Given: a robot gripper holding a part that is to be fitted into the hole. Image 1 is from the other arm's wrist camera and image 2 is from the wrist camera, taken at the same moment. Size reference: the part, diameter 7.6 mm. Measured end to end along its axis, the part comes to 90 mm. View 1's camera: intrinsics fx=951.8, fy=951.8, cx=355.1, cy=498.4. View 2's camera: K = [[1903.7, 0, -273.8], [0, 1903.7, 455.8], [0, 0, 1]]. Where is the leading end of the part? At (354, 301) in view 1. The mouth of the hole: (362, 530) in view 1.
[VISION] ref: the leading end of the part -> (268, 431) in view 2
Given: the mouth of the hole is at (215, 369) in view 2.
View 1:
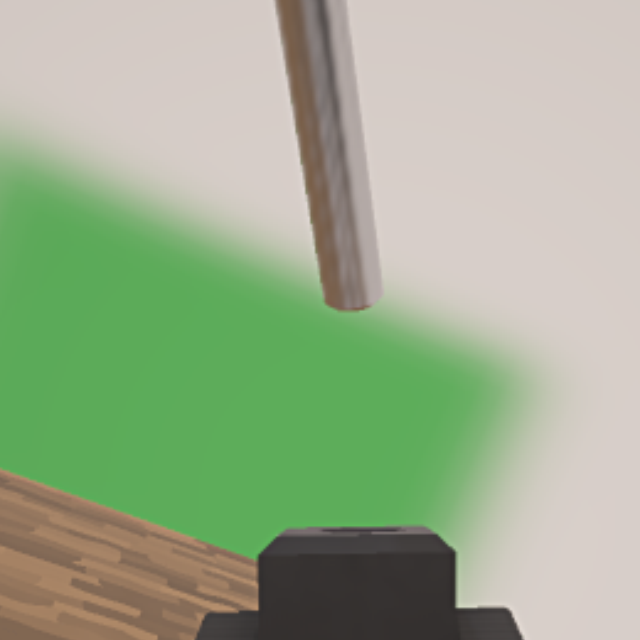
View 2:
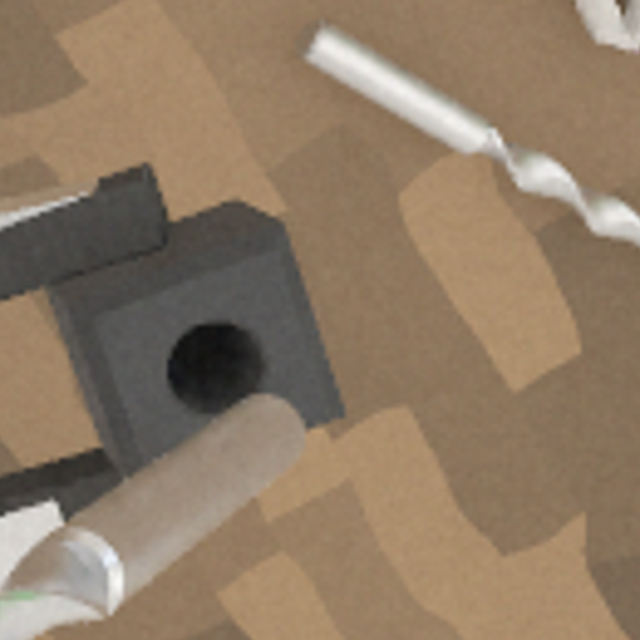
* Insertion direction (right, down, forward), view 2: [0.03, -0.25, 0.97]
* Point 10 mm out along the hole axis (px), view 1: (361, 450)
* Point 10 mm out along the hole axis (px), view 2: (237, 389)
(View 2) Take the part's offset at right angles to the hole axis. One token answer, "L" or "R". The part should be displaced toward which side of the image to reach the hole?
R
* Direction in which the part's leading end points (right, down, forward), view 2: [0.58, -0.28, 0.76]
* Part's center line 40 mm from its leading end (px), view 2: (75, 576)
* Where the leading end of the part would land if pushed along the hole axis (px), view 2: (202, 369)
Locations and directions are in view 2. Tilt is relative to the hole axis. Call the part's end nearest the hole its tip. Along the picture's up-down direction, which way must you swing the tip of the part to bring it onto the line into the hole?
Downward
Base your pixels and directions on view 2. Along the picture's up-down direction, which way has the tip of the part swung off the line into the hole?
Upward
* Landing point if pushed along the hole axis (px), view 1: (358, 530)
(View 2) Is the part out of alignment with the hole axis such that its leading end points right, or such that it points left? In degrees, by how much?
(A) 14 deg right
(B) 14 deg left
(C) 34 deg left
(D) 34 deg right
D
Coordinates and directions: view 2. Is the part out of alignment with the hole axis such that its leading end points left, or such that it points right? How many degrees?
Right, 34 deg
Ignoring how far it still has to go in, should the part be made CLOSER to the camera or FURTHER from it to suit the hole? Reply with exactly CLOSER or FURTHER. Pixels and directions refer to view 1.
FURTHER
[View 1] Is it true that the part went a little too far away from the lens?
No
